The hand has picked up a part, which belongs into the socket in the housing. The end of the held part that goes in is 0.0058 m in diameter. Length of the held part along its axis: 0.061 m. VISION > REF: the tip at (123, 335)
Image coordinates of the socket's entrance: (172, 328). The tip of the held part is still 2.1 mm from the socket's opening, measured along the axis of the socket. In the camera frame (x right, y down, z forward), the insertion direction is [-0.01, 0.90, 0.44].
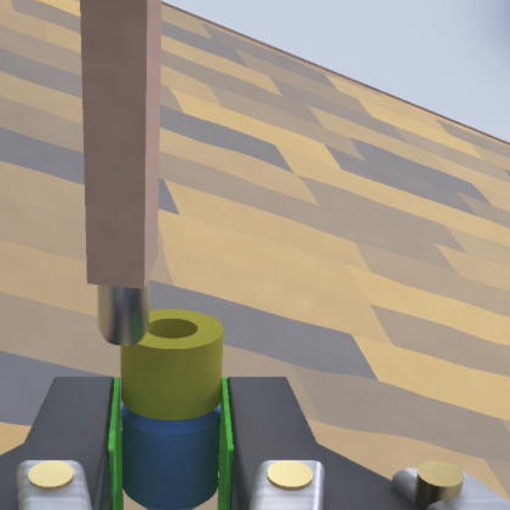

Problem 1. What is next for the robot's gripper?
Tilt the part's tail end 7° further from the camera, pivoting on its tip. Shift the part 5.7 mm to the right and 7.2 mm further from the camera. Then guide it straight in.
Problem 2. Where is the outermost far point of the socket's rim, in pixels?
(171, 318)
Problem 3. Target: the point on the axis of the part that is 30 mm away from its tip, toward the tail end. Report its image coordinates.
(122, 68)
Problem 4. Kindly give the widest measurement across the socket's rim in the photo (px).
52 px
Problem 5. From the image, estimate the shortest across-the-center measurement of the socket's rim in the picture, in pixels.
20 px
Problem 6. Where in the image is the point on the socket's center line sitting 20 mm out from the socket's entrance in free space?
(174, 164)
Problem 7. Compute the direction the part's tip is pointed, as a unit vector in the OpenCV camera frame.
[-0.02, 0.84, 0.54]
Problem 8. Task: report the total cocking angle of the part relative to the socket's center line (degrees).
7°
